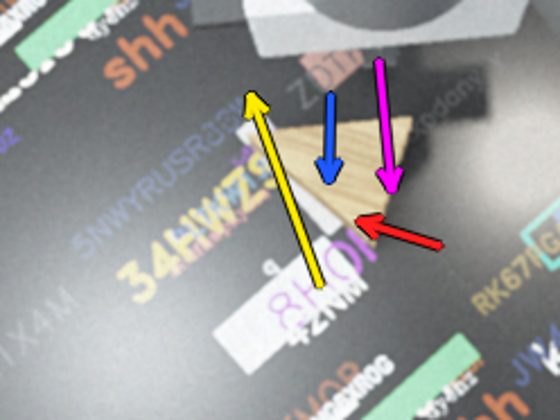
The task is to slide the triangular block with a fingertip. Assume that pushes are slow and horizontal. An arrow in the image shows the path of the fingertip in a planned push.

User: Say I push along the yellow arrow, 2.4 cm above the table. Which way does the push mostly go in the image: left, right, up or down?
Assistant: up

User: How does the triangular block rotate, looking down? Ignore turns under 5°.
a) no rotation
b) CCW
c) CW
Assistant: c
